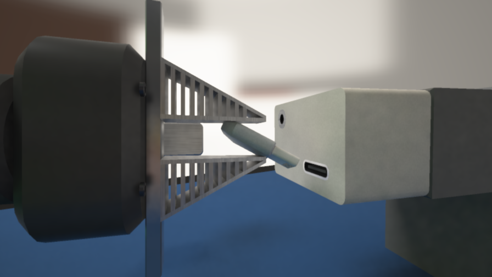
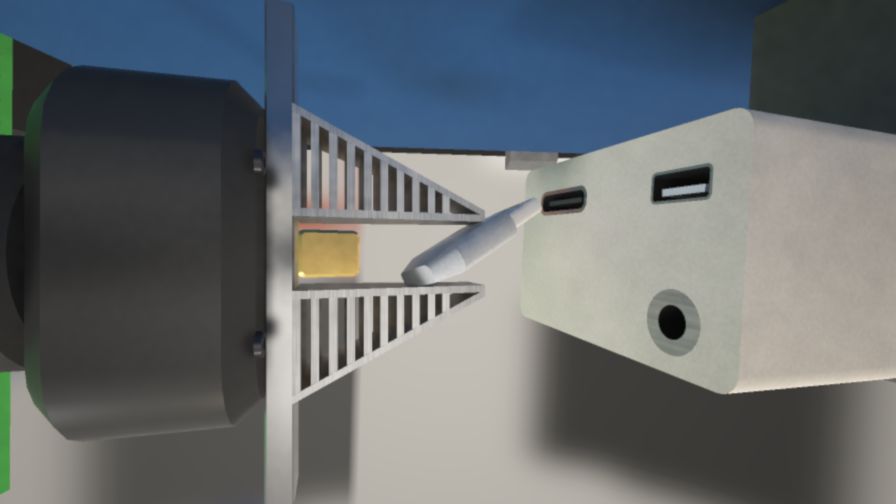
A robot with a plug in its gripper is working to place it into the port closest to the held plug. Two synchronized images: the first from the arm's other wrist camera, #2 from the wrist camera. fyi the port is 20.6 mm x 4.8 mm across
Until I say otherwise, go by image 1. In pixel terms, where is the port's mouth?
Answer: (314, 169)
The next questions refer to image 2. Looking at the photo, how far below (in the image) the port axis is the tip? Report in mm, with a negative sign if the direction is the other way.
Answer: 3.8
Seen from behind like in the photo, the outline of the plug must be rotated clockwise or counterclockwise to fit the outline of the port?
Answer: clockwise
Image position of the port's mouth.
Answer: (561, 201)
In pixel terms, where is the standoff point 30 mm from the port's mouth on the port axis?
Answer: (458, 194)
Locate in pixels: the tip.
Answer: (515, 212)
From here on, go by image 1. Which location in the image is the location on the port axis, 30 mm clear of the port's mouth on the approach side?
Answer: (254, 173)
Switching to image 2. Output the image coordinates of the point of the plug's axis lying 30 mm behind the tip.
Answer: (435, 265)
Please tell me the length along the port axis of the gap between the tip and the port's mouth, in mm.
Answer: 12.4 mm
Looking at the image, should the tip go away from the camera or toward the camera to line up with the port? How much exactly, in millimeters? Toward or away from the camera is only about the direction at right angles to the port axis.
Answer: Toward, 2.6 mm
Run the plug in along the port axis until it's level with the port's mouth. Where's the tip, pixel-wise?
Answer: (555, 215)
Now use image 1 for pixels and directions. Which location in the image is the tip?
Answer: (293, 164)
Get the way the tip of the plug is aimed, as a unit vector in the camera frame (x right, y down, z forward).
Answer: [0.88, 0.47, -0.08]
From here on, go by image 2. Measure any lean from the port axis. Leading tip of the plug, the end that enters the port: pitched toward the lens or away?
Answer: Away
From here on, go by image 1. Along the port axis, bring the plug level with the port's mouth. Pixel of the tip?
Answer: (318, 162)
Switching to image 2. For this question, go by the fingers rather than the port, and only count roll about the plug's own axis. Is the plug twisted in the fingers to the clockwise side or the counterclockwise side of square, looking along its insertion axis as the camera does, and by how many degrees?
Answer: the counterclockwise side, 11 degrees
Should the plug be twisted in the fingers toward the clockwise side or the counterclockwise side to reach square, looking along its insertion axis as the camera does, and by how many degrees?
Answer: the clockwise side, 11 degrees
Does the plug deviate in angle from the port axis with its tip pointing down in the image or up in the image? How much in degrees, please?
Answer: Up, 26°
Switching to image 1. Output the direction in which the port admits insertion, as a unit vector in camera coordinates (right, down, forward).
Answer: [0.97, -0.03, 0.24]
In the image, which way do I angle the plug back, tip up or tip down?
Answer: Tip up
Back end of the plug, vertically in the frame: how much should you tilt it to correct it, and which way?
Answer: 32°, down
